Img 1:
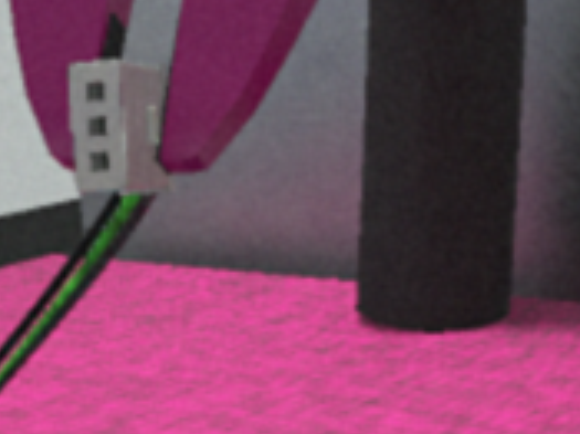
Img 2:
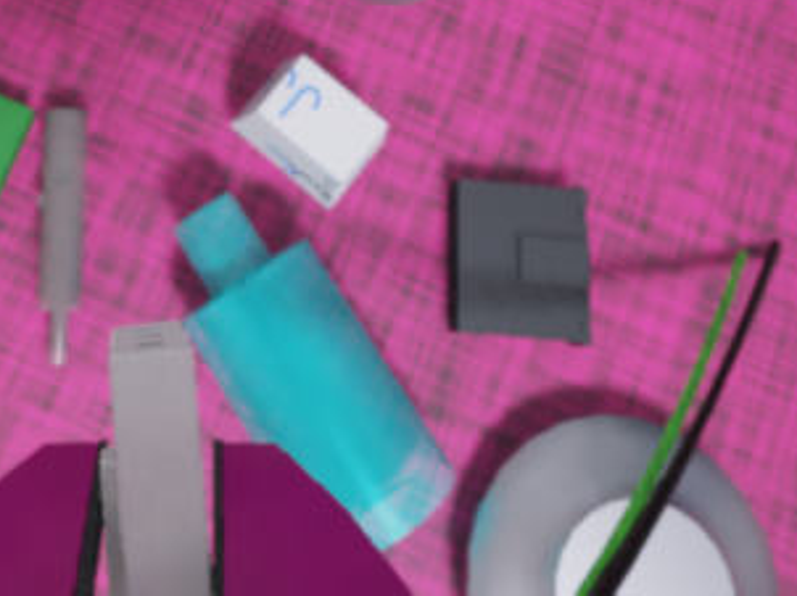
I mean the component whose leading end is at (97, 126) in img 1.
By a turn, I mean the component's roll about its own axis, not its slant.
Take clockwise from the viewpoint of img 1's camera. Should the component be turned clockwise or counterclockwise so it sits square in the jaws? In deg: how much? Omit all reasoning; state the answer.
Clockwise, 5 degrees
